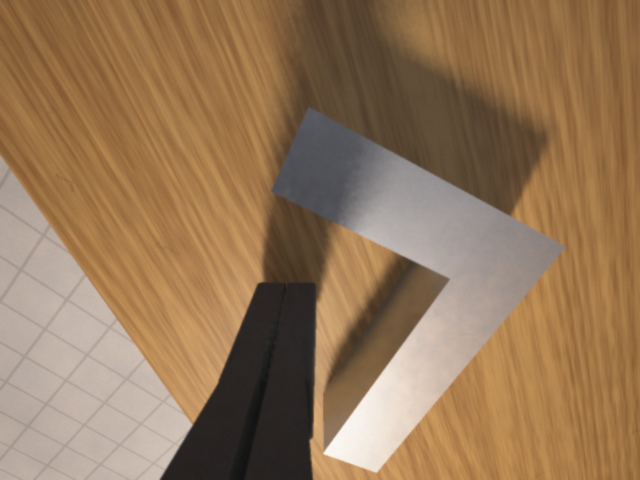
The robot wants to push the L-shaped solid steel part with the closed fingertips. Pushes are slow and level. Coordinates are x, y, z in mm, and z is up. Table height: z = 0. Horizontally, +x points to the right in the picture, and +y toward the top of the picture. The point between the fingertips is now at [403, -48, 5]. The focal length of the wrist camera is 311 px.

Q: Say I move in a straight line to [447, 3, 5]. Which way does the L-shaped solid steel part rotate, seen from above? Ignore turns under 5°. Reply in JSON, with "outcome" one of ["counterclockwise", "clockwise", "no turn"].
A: {"outcome": "clockwise"}
